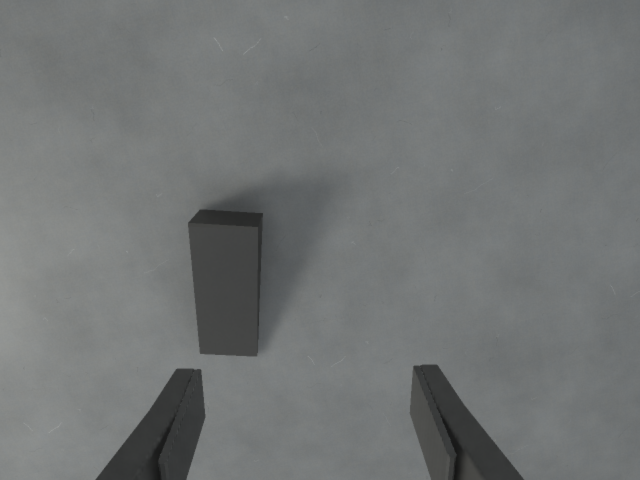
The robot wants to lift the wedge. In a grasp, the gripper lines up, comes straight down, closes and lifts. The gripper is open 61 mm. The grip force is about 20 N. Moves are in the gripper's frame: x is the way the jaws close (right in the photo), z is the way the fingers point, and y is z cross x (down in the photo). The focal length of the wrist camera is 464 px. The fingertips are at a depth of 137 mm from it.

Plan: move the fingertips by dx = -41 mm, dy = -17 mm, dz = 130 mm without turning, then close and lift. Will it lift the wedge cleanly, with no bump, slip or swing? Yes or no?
Yes
